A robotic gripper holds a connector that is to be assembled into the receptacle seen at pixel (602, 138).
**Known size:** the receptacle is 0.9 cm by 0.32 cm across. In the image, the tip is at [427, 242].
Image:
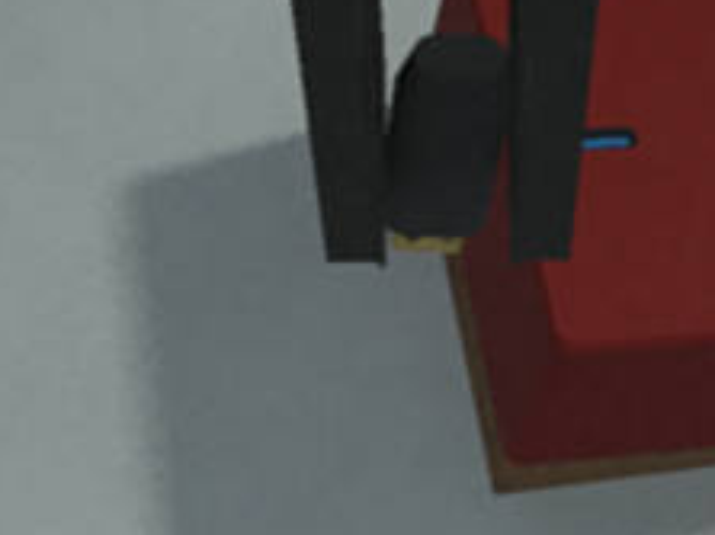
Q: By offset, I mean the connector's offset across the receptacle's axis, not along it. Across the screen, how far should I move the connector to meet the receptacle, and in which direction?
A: 15 mm to the right

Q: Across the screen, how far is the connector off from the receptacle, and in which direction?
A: 15 mm to the left

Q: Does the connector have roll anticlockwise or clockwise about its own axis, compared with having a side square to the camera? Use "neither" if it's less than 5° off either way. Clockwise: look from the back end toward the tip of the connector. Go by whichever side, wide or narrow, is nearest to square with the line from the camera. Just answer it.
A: anticlockwise

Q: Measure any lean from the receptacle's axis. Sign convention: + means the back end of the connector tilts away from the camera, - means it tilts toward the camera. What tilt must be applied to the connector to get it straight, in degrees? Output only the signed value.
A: +8

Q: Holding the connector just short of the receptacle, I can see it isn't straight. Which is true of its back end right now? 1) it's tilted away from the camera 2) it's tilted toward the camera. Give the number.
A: 2

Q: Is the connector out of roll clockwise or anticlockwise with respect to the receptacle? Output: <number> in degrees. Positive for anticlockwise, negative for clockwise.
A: -9

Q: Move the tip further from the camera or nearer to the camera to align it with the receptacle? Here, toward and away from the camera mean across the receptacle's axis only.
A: further

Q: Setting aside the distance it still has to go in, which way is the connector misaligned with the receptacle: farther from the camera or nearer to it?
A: Nearer
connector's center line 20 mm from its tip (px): [442, 156]
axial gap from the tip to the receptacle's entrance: 7 mm
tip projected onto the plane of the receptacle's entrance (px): [417, 277]
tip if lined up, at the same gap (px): [617, 102]
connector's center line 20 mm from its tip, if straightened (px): [457, 137]
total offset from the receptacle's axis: 31 mm
